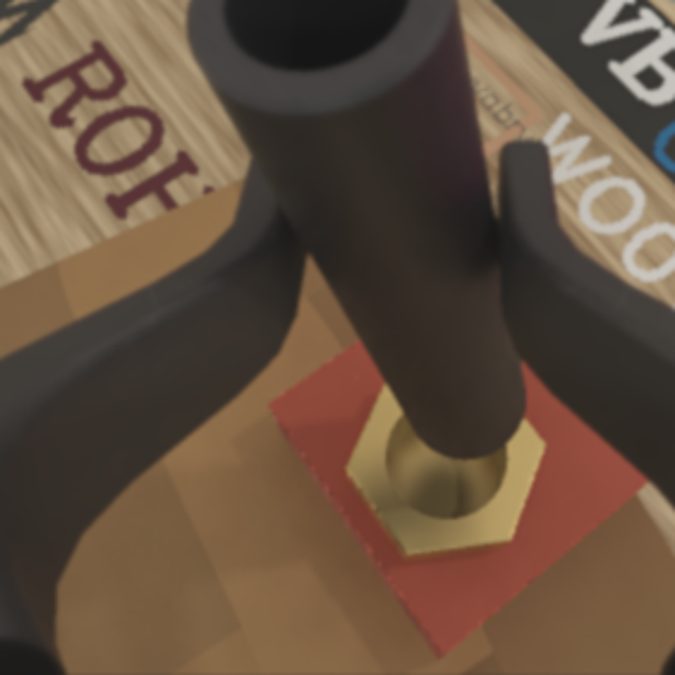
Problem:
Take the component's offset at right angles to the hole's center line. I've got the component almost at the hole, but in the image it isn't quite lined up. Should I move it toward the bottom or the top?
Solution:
bottom

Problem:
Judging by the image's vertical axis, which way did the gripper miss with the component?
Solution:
Up

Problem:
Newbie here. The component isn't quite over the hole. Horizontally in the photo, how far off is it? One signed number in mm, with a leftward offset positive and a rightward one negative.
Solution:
-2.5 mm

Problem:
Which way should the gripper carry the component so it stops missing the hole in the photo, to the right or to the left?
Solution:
It should carry it to the left.

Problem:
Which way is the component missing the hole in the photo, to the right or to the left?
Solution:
It's missing it to the right.

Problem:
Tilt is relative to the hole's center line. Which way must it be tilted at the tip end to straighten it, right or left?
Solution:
left
